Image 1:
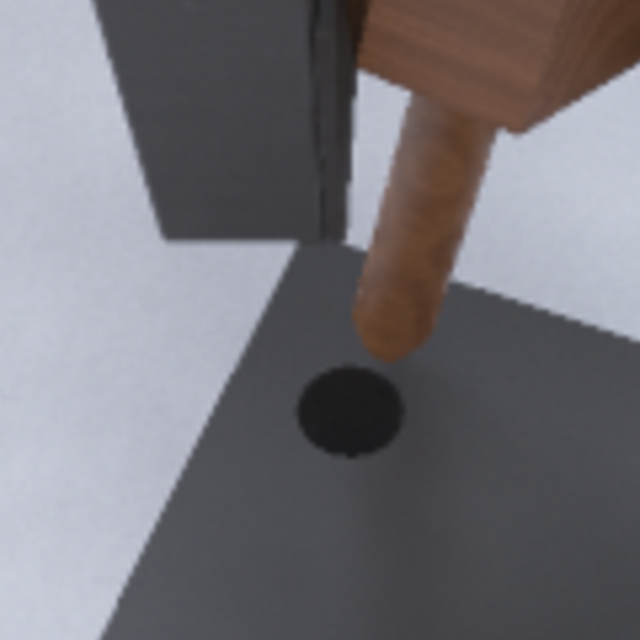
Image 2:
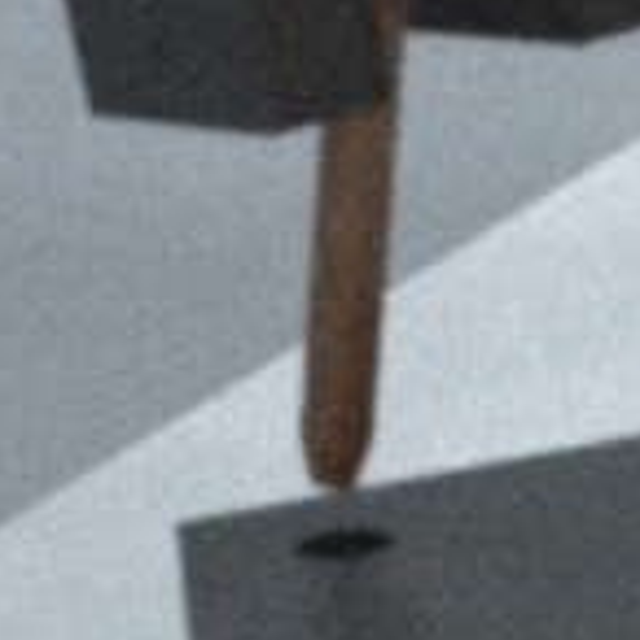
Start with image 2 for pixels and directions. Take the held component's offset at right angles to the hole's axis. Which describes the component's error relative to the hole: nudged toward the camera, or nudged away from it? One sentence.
It's nudged away from the camera.
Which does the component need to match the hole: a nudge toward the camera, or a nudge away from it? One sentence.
It needs a nudge toward the camera.
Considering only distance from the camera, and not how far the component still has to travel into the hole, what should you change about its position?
Move it closer to the camera
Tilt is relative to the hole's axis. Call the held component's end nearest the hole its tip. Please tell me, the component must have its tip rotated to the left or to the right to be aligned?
To the right.
